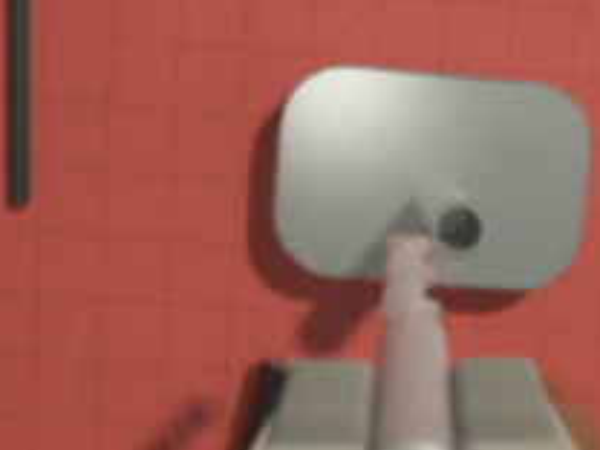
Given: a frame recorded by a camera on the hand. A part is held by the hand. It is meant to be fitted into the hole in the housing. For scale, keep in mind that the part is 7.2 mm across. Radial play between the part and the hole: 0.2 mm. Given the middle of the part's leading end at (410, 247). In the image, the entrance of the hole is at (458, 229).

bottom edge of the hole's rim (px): (458, 252)
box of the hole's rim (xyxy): [436, 206, 481, 252]
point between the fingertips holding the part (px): (412, 399)
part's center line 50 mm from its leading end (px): (411, 340)
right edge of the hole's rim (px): (481, 229)
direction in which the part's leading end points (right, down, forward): [0.01, -0.28, 0.96]
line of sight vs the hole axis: 10°
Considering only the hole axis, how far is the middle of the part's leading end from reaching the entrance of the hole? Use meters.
Hard to tell when looking along the axis: about 0.0170 to 0.0390 m. A side view would help.
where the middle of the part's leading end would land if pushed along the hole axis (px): (398, 225)
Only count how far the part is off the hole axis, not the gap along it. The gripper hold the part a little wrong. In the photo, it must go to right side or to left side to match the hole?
Right side
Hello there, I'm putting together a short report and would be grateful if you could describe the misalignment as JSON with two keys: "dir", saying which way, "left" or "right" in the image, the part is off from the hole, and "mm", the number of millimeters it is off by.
{"dir": "left", "mm": 10.0}
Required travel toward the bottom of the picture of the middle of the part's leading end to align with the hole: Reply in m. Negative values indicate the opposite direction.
0.0007
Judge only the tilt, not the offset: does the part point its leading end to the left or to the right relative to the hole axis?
right
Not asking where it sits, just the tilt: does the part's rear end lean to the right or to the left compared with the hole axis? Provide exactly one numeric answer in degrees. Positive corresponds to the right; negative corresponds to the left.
-4
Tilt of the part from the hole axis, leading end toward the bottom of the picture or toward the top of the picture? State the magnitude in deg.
up, 3°
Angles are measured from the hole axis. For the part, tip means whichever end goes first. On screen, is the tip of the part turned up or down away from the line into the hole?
up
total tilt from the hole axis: 5°
